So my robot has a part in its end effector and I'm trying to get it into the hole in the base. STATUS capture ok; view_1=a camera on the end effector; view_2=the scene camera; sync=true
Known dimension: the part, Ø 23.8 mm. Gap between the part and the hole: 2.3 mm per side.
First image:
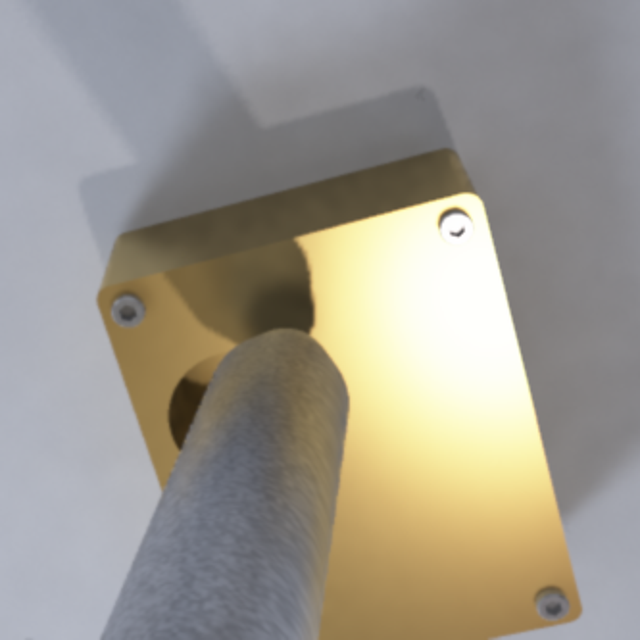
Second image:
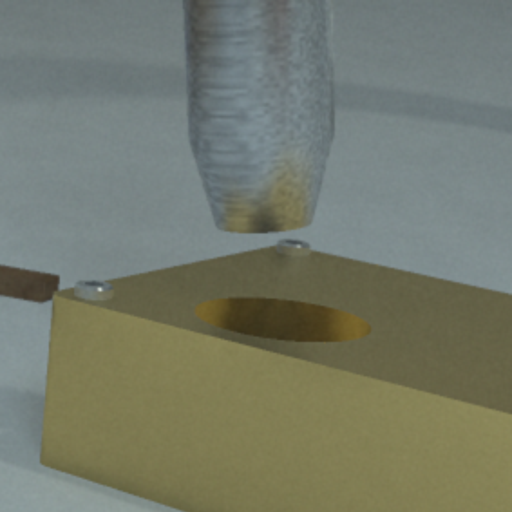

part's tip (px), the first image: (287, 371)
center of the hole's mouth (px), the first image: (242, 418)
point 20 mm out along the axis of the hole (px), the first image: (239, 472)
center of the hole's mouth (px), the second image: (282, 318)
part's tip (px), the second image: (263, 223)
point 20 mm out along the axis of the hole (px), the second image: (298, 194)
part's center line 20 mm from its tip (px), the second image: (260, 101)
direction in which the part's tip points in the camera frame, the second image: [0.06, 0.94, 0.34]
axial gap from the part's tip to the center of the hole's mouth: 12 mm
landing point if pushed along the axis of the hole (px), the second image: (255, 292)
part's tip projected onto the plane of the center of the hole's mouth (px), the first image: (286, 343)

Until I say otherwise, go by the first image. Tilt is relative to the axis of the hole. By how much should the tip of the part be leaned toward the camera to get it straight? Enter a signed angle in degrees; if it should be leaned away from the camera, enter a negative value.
5°

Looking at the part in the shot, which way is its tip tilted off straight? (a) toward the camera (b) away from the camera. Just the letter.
b

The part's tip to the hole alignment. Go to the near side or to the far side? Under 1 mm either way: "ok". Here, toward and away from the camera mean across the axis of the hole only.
far side

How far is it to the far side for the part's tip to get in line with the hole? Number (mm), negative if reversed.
+16

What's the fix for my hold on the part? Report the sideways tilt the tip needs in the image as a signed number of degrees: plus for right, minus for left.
-7°
